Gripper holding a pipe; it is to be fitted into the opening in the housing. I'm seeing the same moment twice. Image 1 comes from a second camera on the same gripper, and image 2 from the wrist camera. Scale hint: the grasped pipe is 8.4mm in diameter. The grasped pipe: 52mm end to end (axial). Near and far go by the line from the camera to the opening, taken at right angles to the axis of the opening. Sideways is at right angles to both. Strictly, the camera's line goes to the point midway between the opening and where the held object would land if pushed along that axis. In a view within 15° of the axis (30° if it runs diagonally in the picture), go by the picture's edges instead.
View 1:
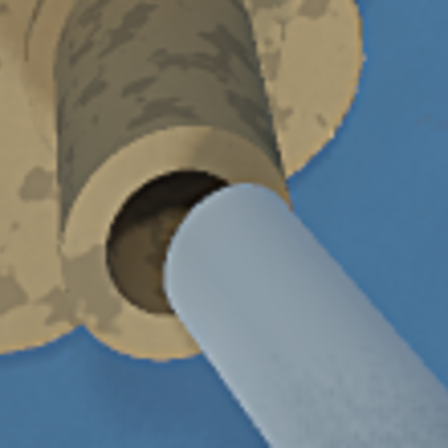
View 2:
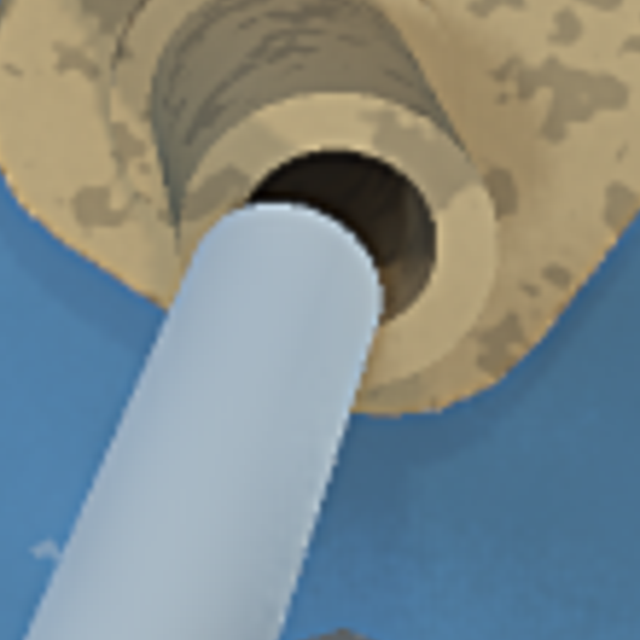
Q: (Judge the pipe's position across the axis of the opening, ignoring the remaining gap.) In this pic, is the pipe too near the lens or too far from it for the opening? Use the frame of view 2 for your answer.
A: Too far
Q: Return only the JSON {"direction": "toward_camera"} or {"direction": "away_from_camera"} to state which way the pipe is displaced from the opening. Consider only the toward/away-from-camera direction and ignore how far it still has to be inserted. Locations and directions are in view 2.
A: {"direction": "away_from_camera"}
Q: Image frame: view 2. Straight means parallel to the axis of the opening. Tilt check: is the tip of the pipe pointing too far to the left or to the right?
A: right
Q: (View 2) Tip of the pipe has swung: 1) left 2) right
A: 2
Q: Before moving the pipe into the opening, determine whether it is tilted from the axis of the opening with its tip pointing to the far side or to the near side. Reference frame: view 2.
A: Near side
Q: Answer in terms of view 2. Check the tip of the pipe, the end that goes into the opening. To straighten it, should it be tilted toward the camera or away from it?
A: Away from it
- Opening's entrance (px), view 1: (178, 242)
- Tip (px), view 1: (230, 256)
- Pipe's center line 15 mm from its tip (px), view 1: (329, 382)
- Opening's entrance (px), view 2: (336, 241)
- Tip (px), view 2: (285, 288)
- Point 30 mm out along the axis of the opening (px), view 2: (424, 474)
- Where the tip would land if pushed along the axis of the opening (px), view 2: (279, 270)
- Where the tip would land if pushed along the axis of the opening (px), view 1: (226, 232)
